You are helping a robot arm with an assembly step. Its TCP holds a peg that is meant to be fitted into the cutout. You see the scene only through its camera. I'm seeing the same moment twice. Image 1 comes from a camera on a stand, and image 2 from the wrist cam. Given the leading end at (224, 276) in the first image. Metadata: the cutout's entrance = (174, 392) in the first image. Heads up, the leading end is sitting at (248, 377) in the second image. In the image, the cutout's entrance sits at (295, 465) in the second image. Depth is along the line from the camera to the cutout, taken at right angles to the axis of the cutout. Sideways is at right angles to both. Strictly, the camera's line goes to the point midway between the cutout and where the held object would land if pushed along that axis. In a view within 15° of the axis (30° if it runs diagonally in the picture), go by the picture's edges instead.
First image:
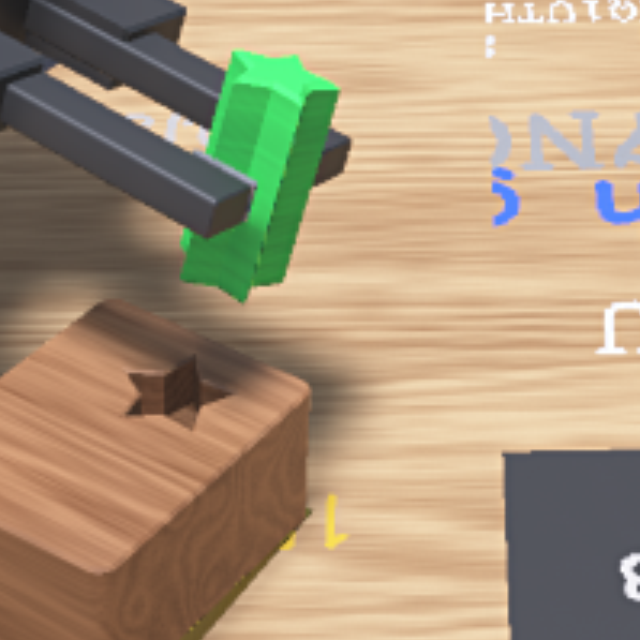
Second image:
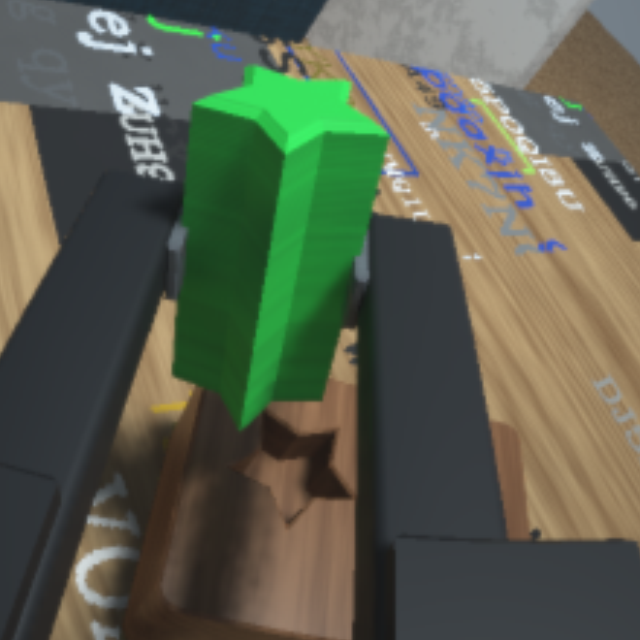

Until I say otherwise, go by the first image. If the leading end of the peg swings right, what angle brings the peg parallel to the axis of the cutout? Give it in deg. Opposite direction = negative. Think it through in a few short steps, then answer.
Leading end at (224, 276)
30 mm back along its center line: (259, 154)
If it were straight, that would be at (225, 158)
The difference has a component of 33.7 px right
At about 4.85 px/mm, that's 33.7 / 4.85 = 6.9 mm
Its rear end leans asin(6.9 / 30) = 13° that way, so its leading end points left
Answer: 13

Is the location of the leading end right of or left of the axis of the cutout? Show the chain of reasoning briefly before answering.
Leading end at (224, 276), cutout at (174, 392)
Gap along the axis ≈ 21.5 mm
Pushed straight in, it lands at (224, 356)
Its miss has a component of 49.9 px right
Scale that way ≈ 4.67 px/mm
Offset = 49.9 / 4.67 = 10.7 mm
Answer: Right

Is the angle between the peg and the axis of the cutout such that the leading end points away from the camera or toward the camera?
Toward

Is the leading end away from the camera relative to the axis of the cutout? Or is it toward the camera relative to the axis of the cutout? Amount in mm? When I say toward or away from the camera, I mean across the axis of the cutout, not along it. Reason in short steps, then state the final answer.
The first image: leading end at (224, 276), cutout at (174, 392)
The second image: leading end at (248, 377), cutout at (295, 465)
Let g be the gap along the axis, d the offset away from the first image's camera, and s the offset to the right in the first image
s ≈ 10.7 mm
In the first image it looks 24.5 mm out along the axis: 0.78 g + 0.63 d - 0.01 s = 24.5
In the second image it looks 6.2 mm out along the axis: 0.55 g - 0.76 d + 0.35 s = 6.2
Solving: g = 21.6 mm, d = 12.4 mm
Answer: Away, 12.4 mm
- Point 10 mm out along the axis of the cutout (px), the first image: (173, 355)
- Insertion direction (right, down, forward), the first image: [-0.07, 0.83, 0.55]
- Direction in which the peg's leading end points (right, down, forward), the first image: [-0.28, 0.86, 0.43]
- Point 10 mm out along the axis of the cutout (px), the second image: (315, 441)
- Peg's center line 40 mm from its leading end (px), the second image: (283, 165)
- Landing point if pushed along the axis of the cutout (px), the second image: (213, 436)
